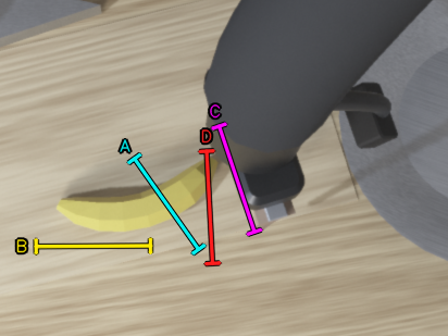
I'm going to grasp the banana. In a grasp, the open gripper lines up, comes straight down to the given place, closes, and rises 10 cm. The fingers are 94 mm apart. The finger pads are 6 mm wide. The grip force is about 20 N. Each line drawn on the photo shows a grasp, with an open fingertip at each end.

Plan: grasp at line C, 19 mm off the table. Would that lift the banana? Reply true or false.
false
